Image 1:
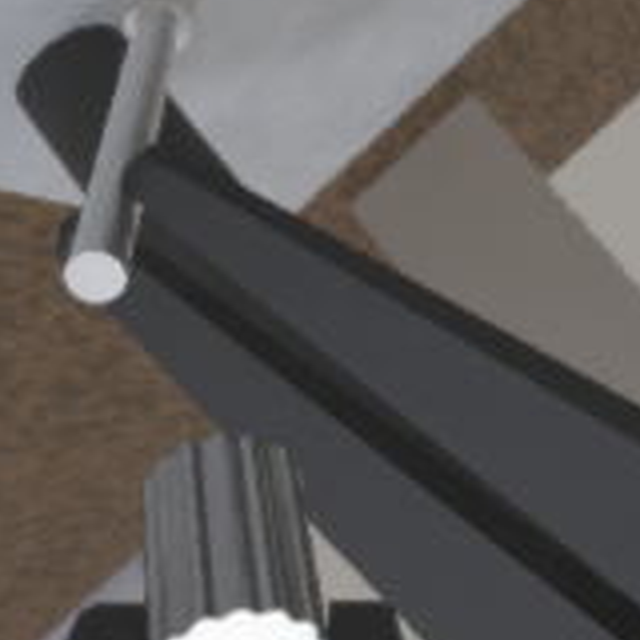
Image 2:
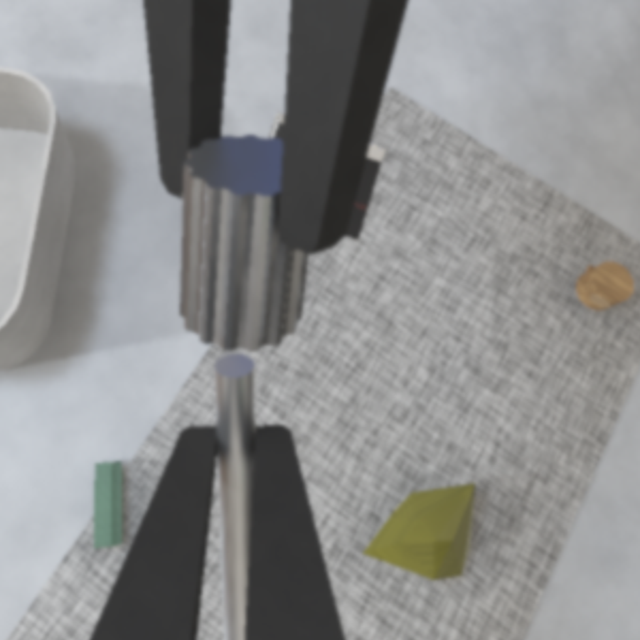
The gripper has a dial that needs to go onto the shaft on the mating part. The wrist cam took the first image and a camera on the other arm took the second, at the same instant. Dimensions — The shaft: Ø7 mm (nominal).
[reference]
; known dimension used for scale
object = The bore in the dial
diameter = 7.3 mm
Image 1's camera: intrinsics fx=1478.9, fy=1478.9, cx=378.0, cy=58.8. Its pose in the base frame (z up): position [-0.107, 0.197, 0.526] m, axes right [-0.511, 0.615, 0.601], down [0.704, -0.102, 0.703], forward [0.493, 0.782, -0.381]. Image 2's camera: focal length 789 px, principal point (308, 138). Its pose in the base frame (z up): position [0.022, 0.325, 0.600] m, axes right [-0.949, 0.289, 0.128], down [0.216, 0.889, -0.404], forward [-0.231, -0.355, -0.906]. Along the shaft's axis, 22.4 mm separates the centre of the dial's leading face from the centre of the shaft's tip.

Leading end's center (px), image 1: (222, 494)
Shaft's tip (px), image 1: (95, 277)
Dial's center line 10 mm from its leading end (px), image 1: (229, 567)
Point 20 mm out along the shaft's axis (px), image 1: (66, 389)
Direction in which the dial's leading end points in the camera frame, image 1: [-0.17, -0.47, 0.87]
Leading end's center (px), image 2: (240, 311)
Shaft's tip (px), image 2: (234, 365)
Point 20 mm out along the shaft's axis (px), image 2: (231, 261)
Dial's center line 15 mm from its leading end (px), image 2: (247, 219)
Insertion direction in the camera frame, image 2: [-0.01, 0.95, 0.32]
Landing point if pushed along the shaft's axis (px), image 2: (243, 443)
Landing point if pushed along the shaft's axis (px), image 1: (234, 361)
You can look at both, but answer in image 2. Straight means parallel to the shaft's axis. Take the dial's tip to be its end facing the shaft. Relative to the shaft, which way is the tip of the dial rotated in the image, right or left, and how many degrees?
Left, 4 degrees
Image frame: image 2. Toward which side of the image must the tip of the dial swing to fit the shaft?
Right
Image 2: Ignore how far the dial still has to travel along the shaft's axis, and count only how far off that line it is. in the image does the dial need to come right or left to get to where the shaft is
left
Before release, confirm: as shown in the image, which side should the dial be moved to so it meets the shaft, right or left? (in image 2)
Left
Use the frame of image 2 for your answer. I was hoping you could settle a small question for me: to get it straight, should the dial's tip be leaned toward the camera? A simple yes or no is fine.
Yes
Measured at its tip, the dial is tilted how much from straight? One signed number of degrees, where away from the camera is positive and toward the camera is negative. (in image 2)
+7°
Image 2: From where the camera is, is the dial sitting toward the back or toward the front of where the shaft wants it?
front
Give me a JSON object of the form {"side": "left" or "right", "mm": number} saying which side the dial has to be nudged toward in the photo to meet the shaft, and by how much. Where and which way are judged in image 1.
{"side": "left", "mm": 17.7}
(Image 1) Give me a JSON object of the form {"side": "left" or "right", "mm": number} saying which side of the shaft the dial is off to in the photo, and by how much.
{"side": "right", "mm": 17.7}
